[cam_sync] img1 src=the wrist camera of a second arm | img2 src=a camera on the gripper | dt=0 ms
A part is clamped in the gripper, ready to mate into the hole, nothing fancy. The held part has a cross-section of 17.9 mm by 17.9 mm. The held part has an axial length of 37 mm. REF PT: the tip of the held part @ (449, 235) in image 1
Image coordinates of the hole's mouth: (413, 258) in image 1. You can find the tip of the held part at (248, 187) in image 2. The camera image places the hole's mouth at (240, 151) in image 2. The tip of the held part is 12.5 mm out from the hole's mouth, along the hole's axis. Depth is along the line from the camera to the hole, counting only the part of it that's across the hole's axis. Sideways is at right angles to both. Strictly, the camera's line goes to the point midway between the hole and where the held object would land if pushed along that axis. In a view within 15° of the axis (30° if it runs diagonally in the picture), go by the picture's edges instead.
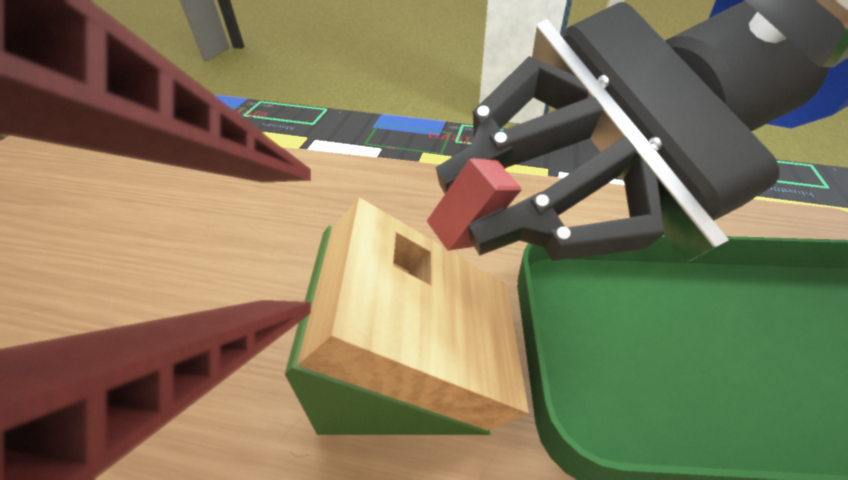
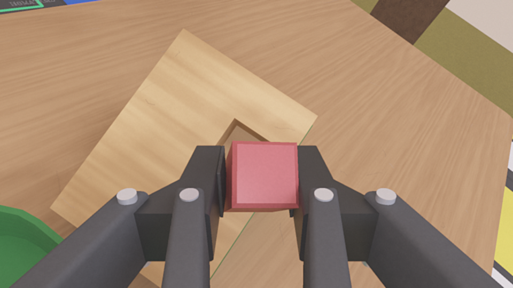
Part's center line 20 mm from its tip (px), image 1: (473, 203)
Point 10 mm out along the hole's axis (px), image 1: (427, 245)
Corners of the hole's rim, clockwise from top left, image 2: (234, 117), (274, 144), (247, 185), (206, 157)
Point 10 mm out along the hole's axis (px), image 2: (239, 148)
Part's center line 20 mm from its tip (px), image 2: (256, 181)
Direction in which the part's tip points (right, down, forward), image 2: [-0.15, 0.23, 0.96]
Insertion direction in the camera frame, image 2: [0.00, 0.13, 0.99]
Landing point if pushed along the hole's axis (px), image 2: (248, 187)
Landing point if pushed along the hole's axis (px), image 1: (431, 250)

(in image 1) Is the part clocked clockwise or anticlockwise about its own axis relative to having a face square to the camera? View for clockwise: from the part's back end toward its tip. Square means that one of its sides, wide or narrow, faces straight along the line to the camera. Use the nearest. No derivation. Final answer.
Clockwise

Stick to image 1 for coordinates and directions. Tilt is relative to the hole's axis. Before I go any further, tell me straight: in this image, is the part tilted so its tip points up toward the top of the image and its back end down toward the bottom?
No

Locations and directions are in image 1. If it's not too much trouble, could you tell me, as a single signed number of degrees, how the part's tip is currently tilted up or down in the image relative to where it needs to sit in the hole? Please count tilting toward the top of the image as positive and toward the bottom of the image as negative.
-10°

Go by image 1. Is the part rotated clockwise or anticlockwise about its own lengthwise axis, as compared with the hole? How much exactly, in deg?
Anticlockwise, 34 degrees

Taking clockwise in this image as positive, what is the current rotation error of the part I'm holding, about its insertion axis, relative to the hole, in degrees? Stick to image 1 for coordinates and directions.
-34°

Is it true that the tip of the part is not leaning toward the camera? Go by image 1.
Yes

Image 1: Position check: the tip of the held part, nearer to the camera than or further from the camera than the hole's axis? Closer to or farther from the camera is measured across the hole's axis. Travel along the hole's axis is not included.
Further

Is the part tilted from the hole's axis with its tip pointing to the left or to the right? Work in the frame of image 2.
Left

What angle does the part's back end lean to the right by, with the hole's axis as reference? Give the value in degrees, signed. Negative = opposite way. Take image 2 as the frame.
9
